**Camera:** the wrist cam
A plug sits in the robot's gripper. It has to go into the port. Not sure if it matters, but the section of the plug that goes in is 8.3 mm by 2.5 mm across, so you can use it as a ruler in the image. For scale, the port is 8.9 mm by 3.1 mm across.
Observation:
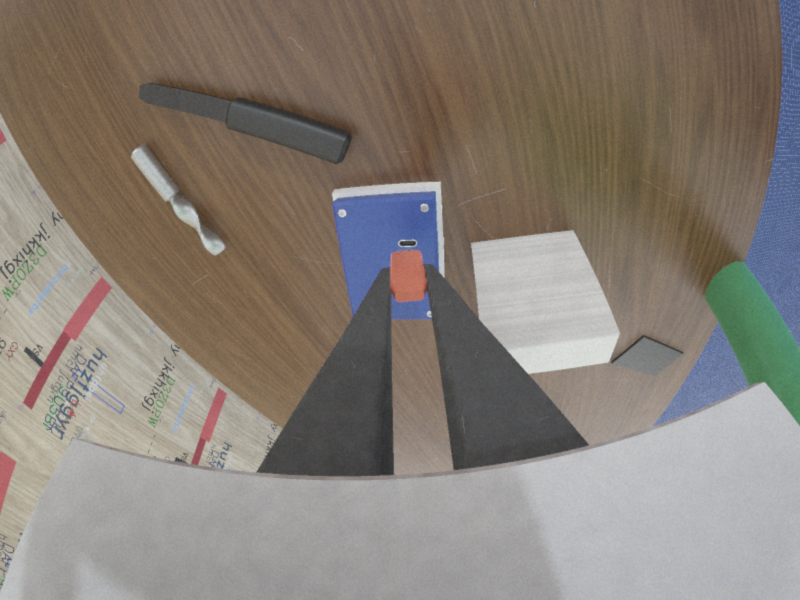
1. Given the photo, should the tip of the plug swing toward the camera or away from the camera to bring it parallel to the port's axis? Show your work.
If it were straight, the plug would be seen about 24° from end-on
It's seen about 22° from end-on
Its tail end leans 24 - 22 = 2° toward the camera, so its tip points away from the camera
Final answer: toward
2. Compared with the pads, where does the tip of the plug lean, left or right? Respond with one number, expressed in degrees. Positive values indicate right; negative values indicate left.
0
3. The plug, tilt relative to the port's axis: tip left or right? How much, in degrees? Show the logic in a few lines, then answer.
Tip at (405, 250)
30 mm back along its center line: (408, 278)
If it were straight, that would be at (398, 279)
The difference has a component of 9.3 px right
At about 2.45 px/mm, that's 9.3 / 2.45 = 3.8 mm
Its tail end leans asin(3.8 / 30) = 7° that way, so its tip points left
Final answer: left, 7°
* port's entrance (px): (407, 243)
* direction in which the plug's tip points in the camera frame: [-0.02, -0.51, 0.86]
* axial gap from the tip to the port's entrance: 9.9 mm
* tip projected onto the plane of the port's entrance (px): (407, 243)
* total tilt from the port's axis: 8°
